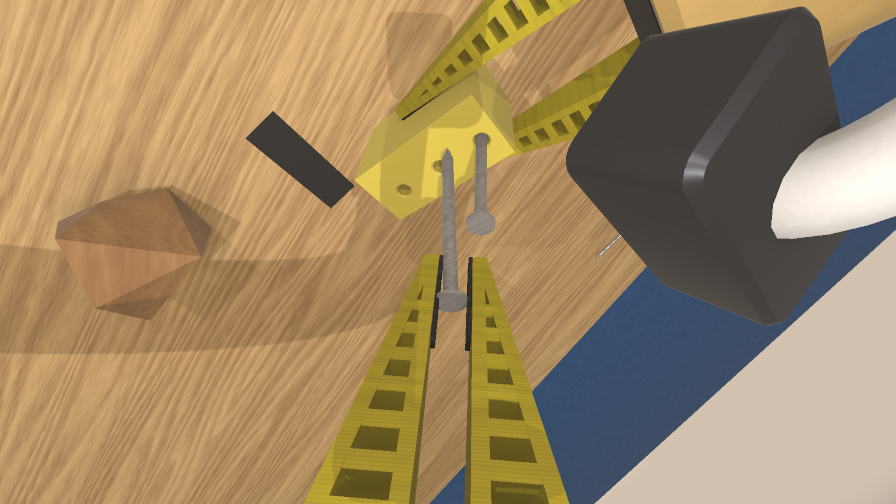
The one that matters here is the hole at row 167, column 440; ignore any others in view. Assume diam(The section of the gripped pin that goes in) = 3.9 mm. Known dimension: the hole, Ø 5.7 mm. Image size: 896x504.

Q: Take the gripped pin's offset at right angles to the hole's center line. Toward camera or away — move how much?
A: 10.8 mm away from the camera.
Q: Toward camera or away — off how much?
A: 10.8 mm toward the camera.
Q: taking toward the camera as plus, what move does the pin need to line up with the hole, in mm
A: -10.8 mm
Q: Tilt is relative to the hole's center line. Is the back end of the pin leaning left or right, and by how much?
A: Right, 4.5°
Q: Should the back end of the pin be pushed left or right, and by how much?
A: Left, 4.5°
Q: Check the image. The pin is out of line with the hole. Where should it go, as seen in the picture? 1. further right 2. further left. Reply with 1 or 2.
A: 2
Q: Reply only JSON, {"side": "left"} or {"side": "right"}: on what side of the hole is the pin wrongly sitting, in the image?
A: {"side": "right"}
